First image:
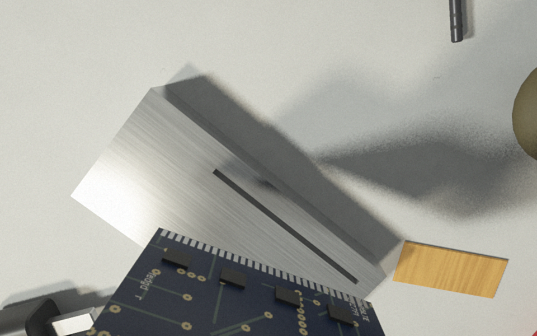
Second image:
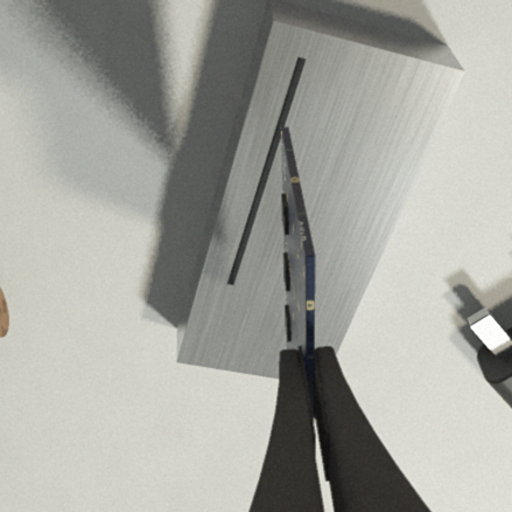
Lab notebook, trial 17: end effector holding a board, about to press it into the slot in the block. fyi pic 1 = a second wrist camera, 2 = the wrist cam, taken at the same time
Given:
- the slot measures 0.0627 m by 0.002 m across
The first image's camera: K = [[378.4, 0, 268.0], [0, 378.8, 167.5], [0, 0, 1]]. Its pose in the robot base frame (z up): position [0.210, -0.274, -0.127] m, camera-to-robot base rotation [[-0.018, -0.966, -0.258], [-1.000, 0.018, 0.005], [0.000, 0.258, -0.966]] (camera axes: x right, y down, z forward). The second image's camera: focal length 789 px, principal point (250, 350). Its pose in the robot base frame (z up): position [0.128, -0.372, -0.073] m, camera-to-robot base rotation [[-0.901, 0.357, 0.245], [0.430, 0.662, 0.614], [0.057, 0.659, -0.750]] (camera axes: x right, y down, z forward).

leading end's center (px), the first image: (267, 267)
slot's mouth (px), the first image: (288, 229)
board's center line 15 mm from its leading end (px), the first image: (266, 300)
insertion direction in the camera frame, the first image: [0.00, -0.26, 0.97]
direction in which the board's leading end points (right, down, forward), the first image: [0.00, -0.26, 0.97]
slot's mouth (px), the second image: (262, 182)
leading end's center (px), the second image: (287, 256)
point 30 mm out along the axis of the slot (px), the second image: (272, 253)
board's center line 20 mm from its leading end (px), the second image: (296, 311)
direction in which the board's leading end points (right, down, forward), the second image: [-0.06, -0.66, 0.75]
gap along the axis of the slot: 23 mm
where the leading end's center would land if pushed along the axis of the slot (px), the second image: (279, 203)
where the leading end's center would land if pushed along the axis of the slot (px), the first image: (267, 233)
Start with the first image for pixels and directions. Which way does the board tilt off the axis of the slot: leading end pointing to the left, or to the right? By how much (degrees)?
0°
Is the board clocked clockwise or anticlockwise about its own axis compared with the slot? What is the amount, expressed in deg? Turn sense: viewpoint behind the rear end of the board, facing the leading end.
anticlockwise, 18°
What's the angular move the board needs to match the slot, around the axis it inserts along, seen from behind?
18 degrees clockwise
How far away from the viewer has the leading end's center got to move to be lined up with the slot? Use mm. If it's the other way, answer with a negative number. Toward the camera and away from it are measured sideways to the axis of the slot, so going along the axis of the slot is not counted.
-1
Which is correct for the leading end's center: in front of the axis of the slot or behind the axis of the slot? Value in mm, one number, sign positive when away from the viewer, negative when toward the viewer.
1
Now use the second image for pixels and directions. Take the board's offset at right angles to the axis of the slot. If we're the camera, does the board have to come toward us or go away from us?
toward us
